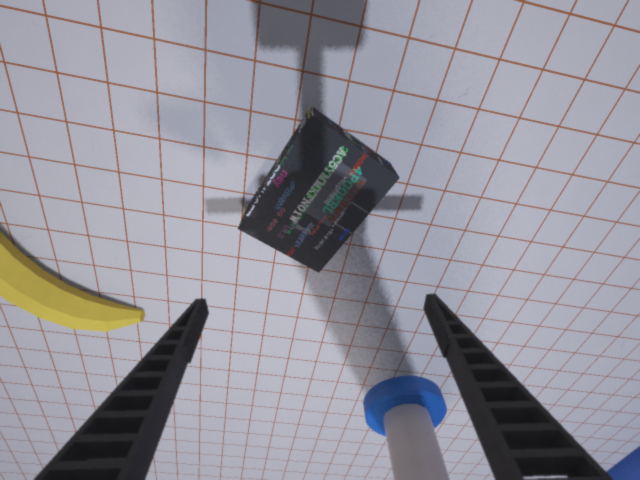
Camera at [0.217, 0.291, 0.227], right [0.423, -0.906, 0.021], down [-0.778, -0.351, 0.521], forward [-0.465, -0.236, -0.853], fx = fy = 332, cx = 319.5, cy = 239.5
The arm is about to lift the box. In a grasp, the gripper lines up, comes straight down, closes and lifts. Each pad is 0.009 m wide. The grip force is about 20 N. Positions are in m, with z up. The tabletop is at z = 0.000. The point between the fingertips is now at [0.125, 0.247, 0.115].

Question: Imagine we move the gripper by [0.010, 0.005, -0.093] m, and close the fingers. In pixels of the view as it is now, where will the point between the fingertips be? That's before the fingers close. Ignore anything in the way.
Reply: [313, 195]

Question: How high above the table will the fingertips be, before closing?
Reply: 0.022 m

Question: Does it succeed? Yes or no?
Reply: Yes
